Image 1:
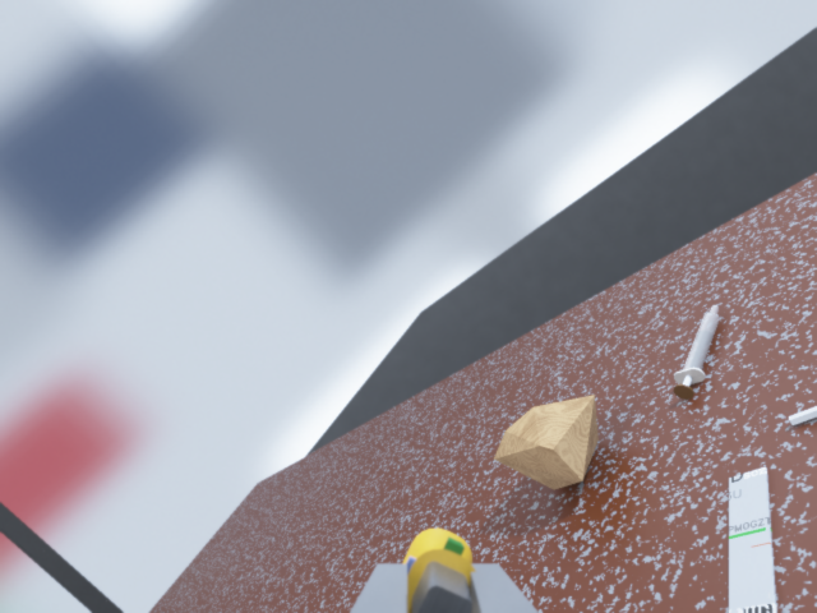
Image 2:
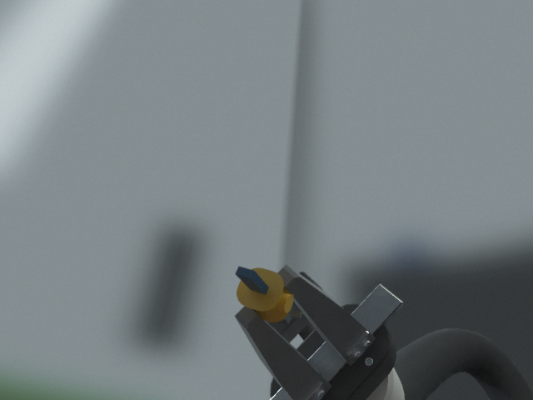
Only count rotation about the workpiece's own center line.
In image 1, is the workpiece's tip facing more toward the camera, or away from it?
Away
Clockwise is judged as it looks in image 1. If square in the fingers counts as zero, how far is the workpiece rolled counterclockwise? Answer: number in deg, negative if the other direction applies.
-25
